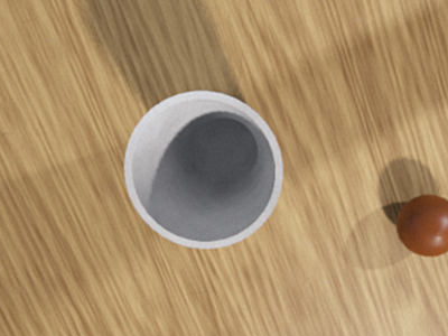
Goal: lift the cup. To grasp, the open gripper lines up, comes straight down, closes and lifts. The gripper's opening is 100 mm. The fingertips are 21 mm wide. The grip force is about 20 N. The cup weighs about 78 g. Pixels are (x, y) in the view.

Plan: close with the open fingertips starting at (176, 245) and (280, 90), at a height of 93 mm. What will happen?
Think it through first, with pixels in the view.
Way in: clear.
The fingers overlap it by 20 mm from their tips.
Width at the pads: 75 mm
Once gripped, the pads press on it head-on.
Weight: about 78 g
Center of mass: (217, 159), 9 mm horizontally from the middle of where it's gripped
The pads can hold that.
Answer: It's held firmly, and lifts cleanly.
